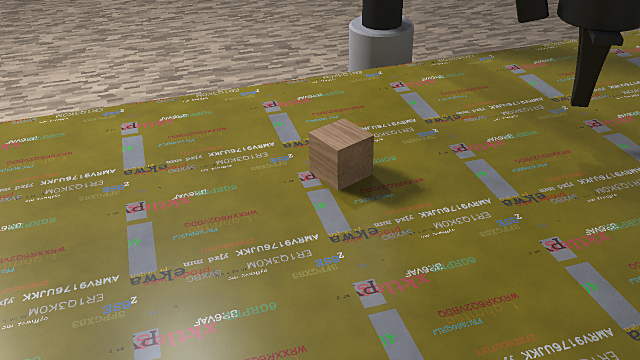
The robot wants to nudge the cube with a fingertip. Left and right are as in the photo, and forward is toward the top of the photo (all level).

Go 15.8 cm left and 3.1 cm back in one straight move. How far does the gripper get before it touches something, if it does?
All the way
